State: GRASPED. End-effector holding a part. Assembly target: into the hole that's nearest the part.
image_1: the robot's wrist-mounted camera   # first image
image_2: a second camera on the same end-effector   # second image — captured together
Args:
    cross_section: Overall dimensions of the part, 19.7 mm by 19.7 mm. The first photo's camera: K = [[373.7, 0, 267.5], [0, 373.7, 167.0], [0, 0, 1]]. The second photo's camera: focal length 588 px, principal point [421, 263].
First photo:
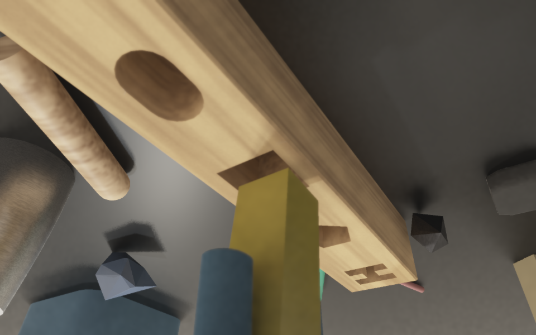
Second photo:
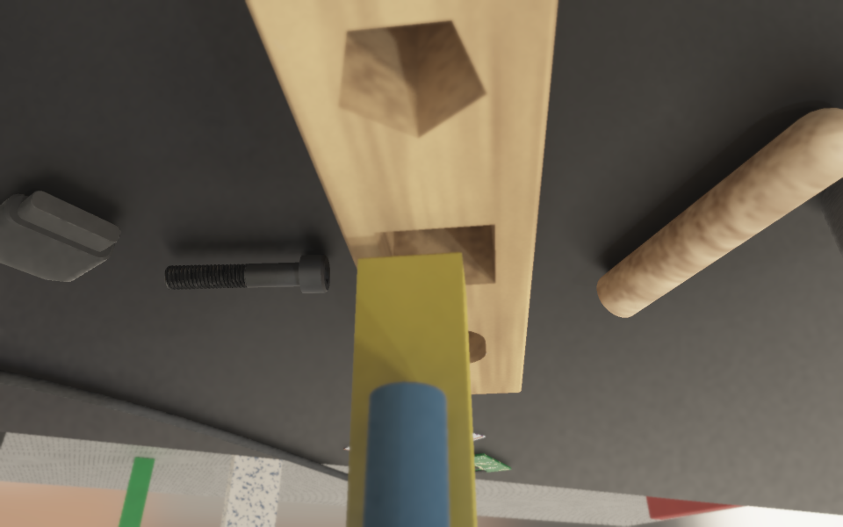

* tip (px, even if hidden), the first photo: [279, 192]
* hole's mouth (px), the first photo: [263, 180]
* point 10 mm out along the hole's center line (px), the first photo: [262, 204]
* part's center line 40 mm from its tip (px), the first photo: [271, 309]
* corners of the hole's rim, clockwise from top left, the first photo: [216, 173], [273, 149], [309, 186], [256, 204]
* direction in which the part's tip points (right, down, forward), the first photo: [0.07, -0.75, 0.66]
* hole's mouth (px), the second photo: [439, 259]
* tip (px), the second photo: [415, 276]
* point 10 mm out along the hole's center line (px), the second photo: [440, 302]
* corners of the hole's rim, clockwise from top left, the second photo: [373, 232], [495, 224], [495, 283], [392, 289]
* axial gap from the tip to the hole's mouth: 5.3 mm
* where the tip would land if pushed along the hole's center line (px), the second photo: [415, 253]
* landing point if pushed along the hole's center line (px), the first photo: [279, 180]

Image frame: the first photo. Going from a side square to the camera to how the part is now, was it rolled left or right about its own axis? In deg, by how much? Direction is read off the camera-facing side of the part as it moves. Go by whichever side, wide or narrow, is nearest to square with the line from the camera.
left, 35°

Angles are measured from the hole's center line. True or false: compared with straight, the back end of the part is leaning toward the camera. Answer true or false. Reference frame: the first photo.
true

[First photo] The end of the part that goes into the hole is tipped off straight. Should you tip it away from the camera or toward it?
toward

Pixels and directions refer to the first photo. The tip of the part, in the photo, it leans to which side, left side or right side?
right

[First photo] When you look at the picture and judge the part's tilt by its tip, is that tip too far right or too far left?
The tip is too far right.

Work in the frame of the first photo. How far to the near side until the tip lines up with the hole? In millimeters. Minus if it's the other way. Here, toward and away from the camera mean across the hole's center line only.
-0.3

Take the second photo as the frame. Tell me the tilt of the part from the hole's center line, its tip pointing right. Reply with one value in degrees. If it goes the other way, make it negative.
0
